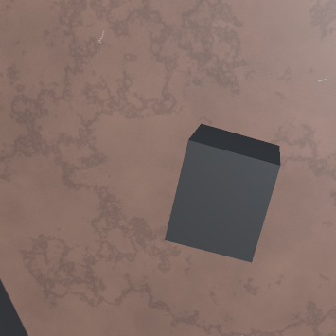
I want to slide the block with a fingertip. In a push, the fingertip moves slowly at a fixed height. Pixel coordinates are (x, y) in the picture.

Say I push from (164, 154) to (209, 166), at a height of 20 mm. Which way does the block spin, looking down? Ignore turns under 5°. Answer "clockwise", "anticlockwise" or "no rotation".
clockwise
